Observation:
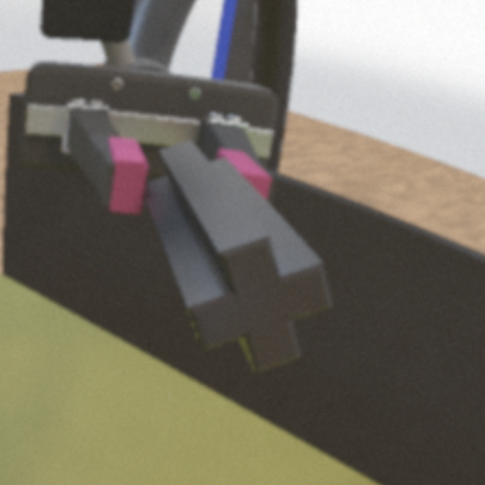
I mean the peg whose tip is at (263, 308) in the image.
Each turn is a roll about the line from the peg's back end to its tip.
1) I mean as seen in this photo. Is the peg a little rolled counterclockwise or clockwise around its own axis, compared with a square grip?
counterclockwise

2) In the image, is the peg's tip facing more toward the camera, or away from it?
toward
